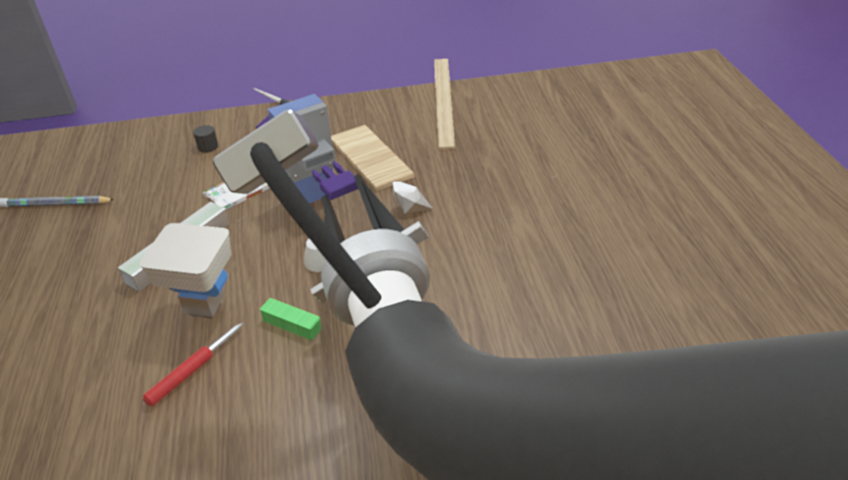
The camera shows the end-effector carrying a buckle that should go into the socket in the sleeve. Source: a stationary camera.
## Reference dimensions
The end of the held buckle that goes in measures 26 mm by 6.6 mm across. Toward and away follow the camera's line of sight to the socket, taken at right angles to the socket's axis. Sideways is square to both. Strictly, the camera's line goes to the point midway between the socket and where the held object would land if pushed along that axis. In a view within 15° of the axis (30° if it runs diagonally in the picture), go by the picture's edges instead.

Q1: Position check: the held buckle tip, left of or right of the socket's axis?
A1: left
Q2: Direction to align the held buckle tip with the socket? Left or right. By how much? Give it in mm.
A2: right, 2.2 mm
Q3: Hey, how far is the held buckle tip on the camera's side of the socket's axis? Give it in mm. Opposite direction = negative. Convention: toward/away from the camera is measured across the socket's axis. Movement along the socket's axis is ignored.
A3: -1.0
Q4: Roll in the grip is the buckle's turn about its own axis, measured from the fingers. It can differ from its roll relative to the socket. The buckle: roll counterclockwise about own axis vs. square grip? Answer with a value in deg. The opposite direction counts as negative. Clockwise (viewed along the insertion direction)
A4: -27
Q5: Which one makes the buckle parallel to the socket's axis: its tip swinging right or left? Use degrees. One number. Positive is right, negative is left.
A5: 1
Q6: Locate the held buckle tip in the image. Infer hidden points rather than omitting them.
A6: [324, 168]
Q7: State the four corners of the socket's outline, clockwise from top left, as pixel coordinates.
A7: [305, 162], [332, 152], [333, 158], [306, 168]
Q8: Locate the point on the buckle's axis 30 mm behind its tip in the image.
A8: [340, 185]
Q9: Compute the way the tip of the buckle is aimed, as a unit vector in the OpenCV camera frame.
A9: [-0.54, -0.54, 0.65]
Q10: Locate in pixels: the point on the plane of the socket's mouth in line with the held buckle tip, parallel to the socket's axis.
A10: [318, 162]
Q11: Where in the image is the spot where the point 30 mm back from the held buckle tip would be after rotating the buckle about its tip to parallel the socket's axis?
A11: [339, 185]
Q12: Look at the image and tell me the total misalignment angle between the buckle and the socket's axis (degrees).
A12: 1°
